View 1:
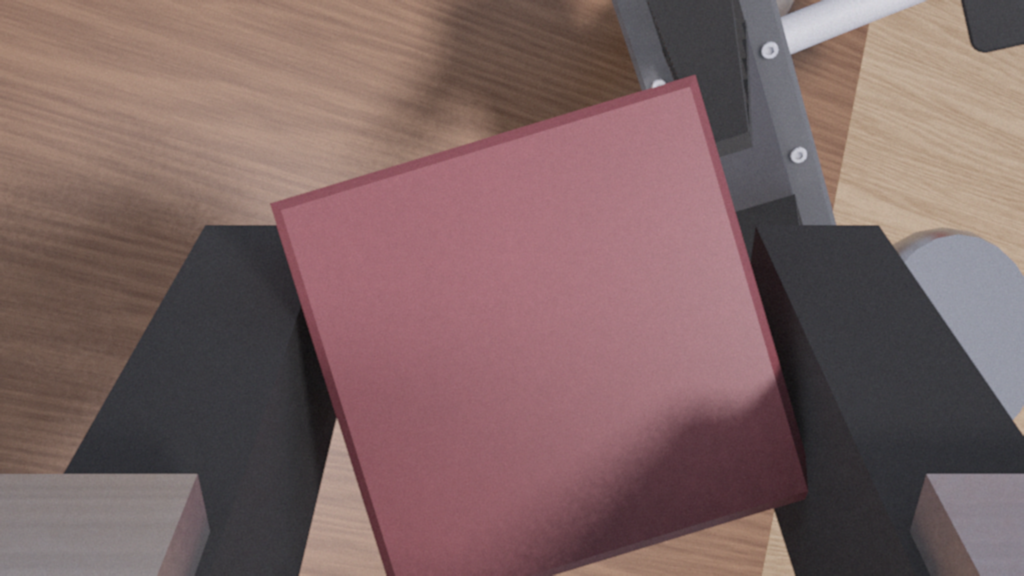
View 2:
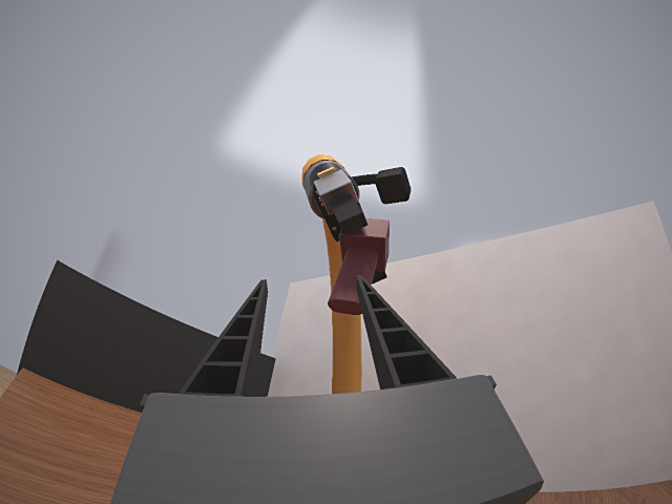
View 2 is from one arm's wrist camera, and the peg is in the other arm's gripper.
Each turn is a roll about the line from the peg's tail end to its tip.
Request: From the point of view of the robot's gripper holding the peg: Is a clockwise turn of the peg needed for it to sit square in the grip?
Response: yes
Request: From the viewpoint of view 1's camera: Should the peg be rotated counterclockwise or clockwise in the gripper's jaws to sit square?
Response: clockwise
